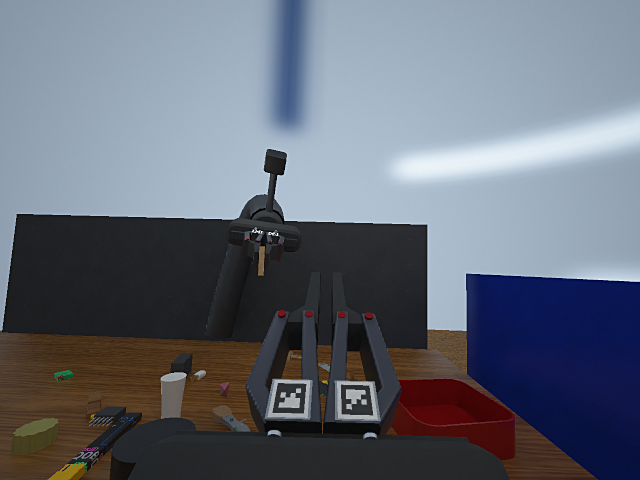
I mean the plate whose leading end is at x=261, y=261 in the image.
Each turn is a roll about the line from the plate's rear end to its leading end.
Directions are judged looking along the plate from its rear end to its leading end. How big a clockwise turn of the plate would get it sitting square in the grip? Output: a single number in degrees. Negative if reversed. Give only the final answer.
-5

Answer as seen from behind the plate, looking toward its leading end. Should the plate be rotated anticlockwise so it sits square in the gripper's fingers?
Yes

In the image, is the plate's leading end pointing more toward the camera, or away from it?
Toward
